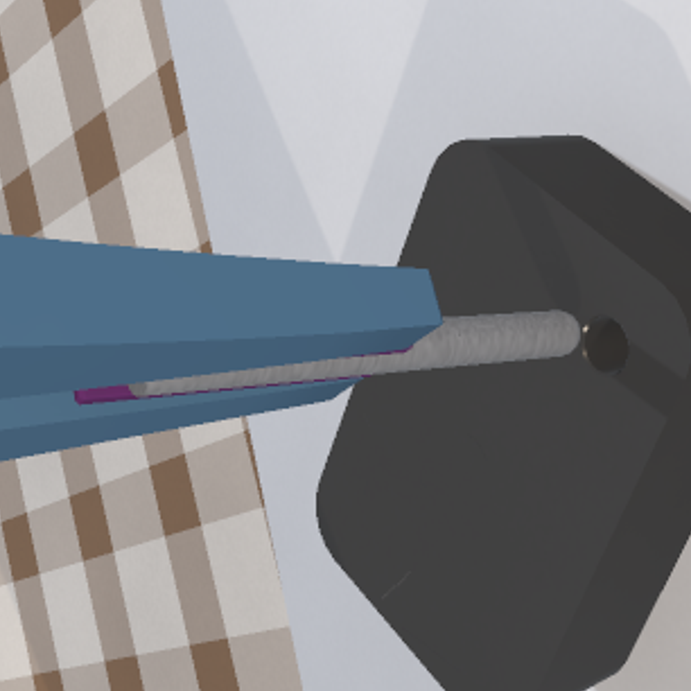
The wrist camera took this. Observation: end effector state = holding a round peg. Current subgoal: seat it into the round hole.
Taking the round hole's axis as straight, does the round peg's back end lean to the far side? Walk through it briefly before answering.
Tip at (574, 332)
10 mm back along its center line: (489, 338)
If it were straight, that would be at (497, 349)
The difference has a component of 6.5 px to the far side
At about 8.08 px/mm, that's 6.5 / 8.08 = 0.8 mm
Its back end leans asin(0.8 / 10) = 5° that way, so its tip points to the near side
So: Yes
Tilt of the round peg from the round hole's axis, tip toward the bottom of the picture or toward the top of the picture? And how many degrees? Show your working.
Tip at (574, 332)
10 mm back along its center line: (489, 338)
If it were straight, that would be at (497, 349)
The difference has a component of 12.1 px toward the top of the picture
At about 11.66 px/mm, that's 12.1 / 11.66 = 1.0 mm
Its back end leans asin(1.0 / 10) = 6° that way, so its tip points toward the bottom of the picture
So: 6° down
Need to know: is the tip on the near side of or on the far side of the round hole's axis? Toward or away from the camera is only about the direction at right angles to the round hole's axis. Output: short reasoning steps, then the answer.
Tip at (574, 332), round hole at (604, 345)
Gap along the axis ≈ 1.1 mm
Pushed straight in, it lands at (582, 330)
Its miss has a component of 18.4 px to the far side
Scale that way ≈ 8.12 px/mm
Offset = 18.4 / 8.12 = 2.3 mm
So: Far side
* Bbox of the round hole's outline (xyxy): [583, 317, 626, 374]
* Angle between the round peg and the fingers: 0°
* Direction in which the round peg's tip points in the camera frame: [0.72, 0.02, 0.69]
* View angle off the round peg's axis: 48°
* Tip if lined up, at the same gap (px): (596, 347)
